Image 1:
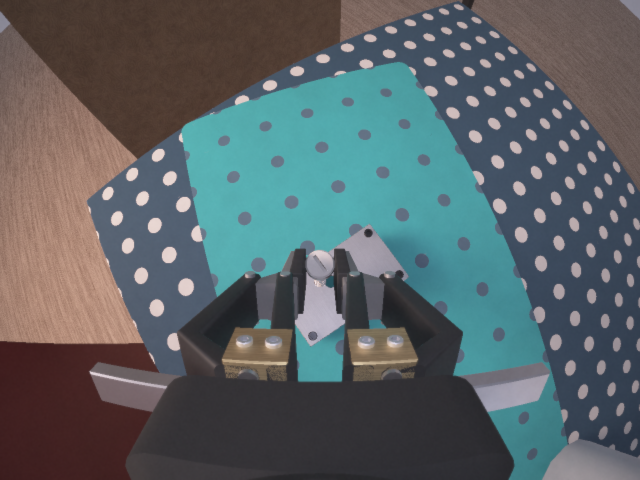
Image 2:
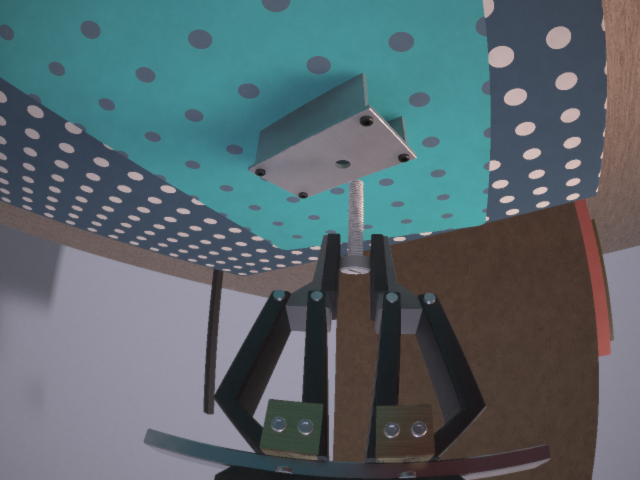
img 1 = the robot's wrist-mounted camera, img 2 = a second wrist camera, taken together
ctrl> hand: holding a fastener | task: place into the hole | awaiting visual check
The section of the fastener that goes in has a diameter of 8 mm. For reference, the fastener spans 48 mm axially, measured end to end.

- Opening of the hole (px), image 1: (330, 281)
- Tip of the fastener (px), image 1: (319, 281)
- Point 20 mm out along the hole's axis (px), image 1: (331, 277)
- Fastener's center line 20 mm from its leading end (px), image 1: (319, 275)
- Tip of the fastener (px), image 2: (356, 182)
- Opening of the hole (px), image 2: (342, 164)
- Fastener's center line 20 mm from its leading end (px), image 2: (355, 217)
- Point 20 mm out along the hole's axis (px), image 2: (342, 195)
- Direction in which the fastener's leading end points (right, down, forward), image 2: [0.05, -0.96, 0.29]
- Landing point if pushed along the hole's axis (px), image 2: (355, 162)
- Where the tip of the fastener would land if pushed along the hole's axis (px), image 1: (320, 284)
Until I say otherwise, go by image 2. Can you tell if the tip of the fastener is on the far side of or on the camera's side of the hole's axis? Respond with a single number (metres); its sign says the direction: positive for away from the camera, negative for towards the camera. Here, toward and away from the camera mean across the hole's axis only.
-0.0018
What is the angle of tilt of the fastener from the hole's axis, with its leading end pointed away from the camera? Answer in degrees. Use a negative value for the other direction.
-3
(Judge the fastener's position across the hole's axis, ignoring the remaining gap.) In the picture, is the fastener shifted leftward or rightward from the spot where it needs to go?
It's shifted rightward.
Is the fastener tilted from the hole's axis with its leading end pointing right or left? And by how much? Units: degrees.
1° right
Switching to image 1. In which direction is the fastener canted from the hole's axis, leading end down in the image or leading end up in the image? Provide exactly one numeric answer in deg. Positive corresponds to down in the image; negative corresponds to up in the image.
+3
